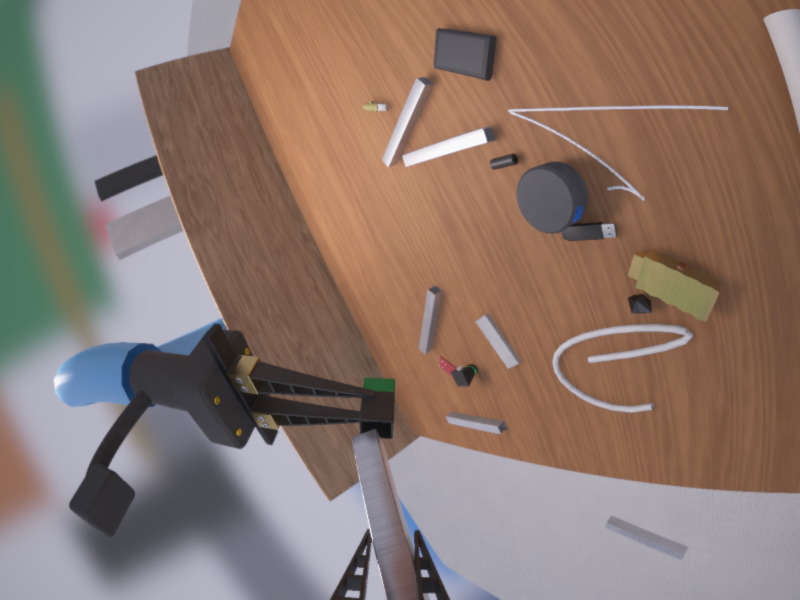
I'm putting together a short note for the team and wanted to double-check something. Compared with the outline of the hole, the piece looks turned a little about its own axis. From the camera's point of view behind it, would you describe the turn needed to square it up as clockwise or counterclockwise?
Clockwise
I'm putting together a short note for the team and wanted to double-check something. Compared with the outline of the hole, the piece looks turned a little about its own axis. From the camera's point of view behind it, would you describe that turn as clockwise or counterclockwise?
Counterclockwise
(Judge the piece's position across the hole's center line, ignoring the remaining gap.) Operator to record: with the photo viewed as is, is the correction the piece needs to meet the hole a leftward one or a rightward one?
Rightward
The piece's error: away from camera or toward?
Away from the camera.
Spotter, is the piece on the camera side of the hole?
No
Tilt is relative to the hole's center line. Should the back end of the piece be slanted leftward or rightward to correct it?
It should be slanted leftward.
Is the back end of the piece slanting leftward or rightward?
It slants rightward.
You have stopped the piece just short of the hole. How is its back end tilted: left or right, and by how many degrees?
Right, 13°
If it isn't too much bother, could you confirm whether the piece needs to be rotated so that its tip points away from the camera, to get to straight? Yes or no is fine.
No
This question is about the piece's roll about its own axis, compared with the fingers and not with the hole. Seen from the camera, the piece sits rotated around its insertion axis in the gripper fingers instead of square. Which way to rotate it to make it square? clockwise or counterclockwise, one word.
clockwise
